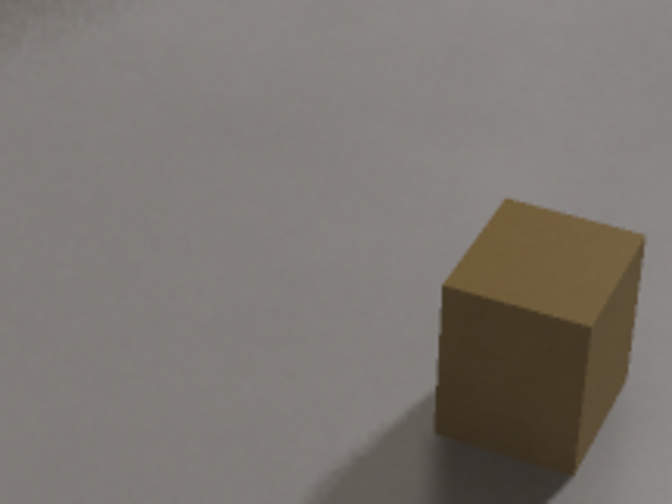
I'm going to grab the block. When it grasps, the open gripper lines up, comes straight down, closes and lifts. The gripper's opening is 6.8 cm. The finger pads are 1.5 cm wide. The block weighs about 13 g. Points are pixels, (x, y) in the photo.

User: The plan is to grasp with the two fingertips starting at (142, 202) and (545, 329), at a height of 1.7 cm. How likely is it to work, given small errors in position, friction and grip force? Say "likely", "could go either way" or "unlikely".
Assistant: unlikely
